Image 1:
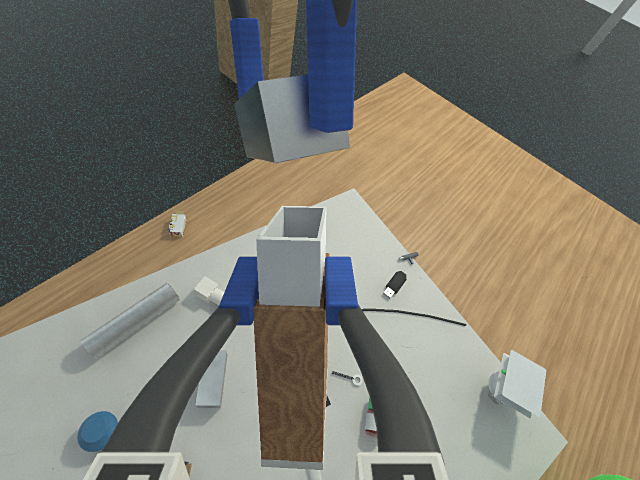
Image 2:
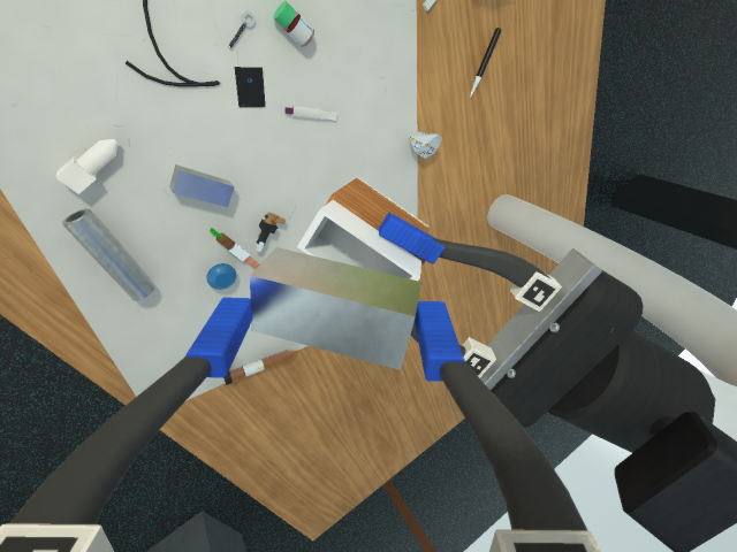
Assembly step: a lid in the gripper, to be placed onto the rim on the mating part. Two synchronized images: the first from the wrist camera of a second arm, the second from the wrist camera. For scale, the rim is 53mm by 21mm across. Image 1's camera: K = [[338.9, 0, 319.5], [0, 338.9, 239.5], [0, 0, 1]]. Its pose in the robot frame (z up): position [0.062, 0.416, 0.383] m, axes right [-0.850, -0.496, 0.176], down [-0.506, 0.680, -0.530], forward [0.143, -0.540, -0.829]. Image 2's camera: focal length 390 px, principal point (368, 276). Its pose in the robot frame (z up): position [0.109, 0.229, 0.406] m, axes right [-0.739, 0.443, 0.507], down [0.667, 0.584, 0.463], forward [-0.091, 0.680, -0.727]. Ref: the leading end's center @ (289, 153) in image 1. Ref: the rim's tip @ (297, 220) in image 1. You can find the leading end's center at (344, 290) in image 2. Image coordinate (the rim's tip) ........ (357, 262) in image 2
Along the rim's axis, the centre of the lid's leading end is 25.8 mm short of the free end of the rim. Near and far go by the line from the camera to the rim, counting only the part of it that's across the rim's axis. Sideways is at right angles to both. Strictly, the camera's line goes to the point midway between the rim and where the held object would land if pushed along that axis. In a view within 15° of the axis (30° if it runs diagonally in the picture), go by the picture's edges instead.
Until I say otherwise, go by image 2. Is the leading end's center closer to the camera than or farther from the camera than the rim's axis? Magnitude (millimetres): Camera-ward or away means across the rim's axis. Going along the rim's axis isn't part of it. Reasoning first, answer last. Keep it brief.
Image 2: leading end at (344, 290), rim at (357, 262)
Image 1: leading end at (289, 153), rim at (297, 220)
Let g be the gap along the axis, d the offset away from image 2's camera, and s the offset to the right in image 2
s ≈ 0.6 mm
In image 2 it looks 12.1 mm out along the axis: 0.37 g + 0.93 d = 12.1
In image 1 it looks 24.9 mm out along the axis: 0.97 g - 0.25 s = 24.9
Solving: g = 25.8 mm, d = 2.7 mm
So: Farther, 2.7 mm
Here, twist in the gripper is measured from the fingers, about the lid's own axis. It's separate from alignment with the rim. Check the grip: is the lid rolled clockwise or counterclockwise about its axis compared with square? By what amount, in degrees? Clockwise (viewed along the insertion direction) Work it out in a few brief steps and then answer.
Across its leading end, its midline runs from (276, 273) to (415, 307)
Square in the fingers, that would run from (276, 280) to (416, 300)
So it's rolled about 7° clockwise
So: Clockwise, 7°
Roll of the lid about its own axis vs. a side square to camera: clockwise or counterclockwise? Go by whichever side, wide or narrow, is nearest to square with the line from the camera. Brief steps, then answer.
Across its leading end, its midline runs from (276, 273) to (415, 307)
Square to the camera, that would run from (279, 257) to (408, 322)
So it's rolled about 15° counterclockwise
So: Counterclockwise
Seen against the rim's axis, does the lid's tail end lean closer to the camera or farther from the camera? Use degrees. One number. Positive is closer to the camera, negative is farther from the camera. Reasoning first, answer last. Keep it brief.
Leading end at (344, 290)
20 mm back along its center line: (329, 320)
If it were straight, that would be at (332, 312)
The difference has a component of 8.9 px farther from the camera
At about 2.53 px/mm, that's 8.9 / 2.53 = 3.5 mm
Its tail end leans asin(3.5 / 20) = 10° that way, so its leading end points closer to the camera
So: -10
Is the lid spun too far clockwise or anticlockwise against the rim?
anticlockwise
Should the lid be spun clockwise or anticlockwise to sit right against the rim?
clockwise
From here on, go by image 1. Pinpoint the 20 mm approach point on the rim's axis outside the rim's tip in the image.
(297, 169)
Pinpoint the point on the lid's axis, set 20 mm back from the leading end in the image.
(278, 96)
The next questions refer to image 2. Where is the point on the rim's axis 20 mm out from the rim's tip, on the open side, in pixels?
(349, 278)
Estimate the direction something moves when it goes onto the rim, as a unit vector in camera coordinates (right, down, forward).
[0.15, -0.35, 0.92]
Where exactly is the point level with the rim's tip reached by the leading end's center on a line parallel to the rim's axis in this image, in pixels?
(356, 268)
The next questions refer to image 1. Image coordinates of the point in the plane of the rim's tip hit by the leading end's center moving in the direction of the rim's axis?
(290, 220)
